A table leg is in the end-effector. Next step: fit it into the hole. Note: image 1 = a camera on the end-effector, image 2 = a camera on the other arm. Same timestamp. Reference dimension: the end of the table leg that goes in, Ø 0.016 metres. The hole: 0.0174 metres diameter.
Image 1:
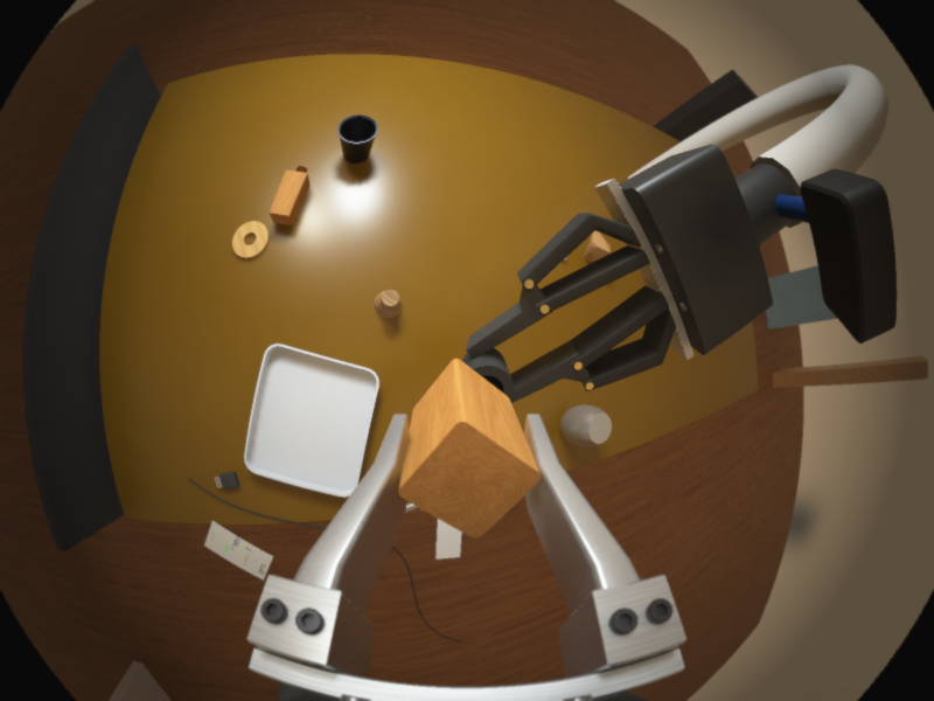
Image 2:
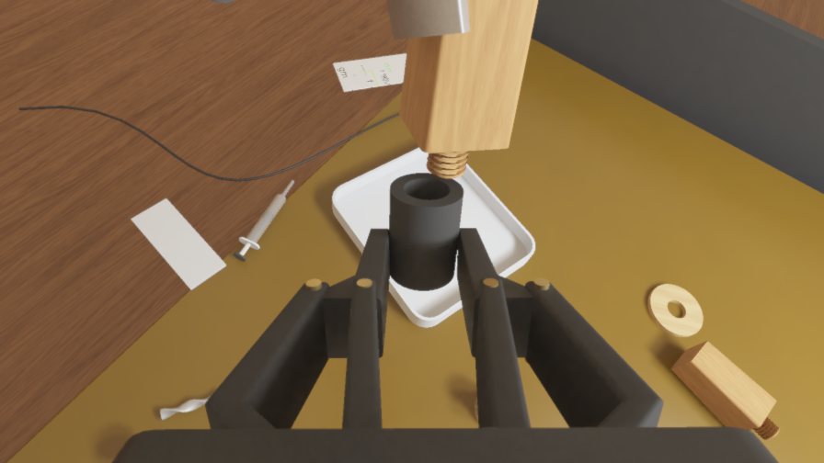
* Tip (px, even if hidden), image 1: (460, 394)
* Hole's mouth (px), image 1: (487, 391)
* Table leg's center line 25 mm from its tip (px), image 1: (462, 412)
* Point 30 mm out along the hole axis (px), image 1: (491, 419)
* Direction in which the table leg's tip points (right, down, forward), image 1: [-0.05, -0.18, 0.98]
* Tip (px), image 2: (445, 168)
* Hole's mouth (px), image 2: (426, 188)
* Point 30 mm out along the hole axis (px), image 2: (432, 110)
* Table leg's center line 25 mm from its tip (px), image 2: (455, 108)
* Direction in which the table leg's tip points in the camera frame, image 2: [-0.09, 0.79, 0.61]
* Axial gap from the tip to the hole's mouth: 3 mm
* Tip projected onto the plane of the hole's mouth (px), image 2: (444, 176)
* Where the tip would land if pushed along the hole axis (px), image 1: (460, 392)
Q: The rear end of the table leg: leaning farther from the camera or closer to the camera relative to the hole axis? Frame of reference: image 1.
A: Closer
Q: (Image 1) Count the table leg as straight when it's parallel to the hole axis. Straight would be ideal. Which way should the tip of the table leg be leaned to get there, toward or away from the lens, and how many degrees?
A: Toward the lens, 6°
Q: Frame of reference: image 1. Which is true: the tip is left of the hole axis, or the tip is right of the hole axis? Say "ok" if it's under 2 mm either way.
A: Left
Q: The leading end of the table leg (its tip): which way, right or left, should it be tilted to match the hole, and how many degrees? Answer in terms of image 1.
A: Right, 3°
